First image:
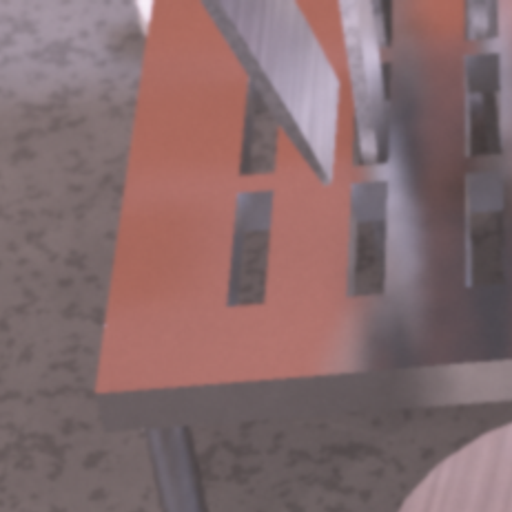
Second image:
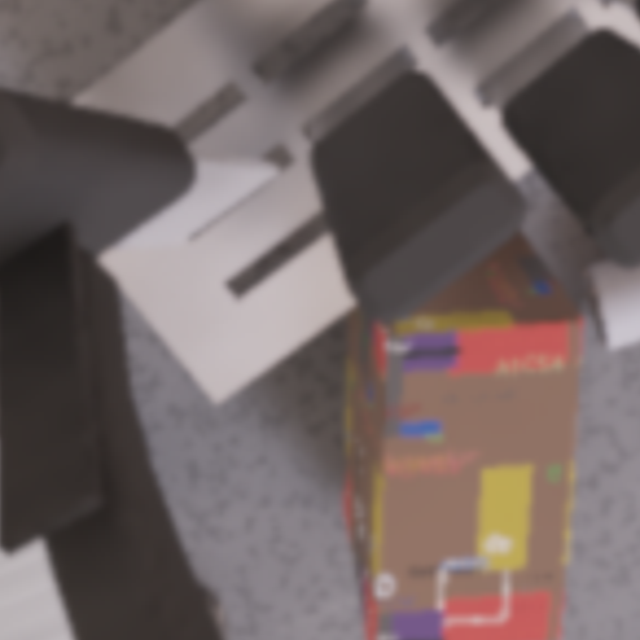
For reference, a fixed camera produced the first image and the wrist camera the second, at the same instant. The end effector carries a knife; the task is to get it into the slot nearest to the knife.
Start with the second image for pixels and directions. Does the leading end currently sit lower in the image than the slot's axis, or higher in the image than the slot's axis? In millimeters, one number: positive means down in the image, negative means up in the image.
-1.5
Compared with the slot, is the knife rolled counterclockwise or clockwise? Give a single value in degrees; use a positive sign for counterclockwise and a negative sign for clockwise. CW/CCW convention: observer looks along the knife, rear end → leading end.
-1
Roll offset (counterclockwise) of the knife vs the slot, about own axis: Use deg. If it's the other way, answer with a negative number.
-1
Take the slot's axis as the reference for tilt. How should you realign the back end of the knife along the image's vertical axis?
Tilt it down
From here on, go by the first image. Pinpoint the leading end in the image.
[331, 133]
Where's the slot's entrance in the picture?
[367, 237]
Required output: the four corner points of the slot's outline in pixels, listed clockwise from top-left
[351, 183], [387, 180], [384, 294], [346, 297]
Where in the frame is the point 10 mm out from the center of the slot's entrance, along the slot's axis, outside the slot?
[356, 160]
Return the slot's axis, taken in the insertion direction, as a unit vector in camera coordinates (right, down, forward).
[0.09, 0.75, 0.66]
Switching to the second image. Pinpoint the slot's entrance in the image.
[235, 192]
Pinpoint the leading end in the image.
[229, 204]
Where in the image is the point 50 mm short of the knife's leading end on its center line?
[144, 201]
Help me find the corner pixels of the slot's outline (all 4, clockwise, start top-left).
[174, 222], [281, 141], [296, 161], [189, 242]
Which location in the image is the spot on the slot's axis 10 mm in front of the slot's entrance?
[237, 208]
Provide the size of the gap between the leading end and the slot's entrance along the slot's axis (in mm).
13.8 mm
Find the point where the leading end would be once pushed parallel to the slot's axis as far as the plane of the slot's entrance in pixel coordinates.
[227, 182]
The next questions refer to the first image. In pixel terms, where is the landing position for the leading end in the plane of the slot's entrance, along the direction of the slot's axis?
[348, 239]
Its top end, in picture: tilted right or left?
left
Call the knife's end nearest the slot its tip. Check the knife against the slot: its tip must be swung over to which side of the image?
Left
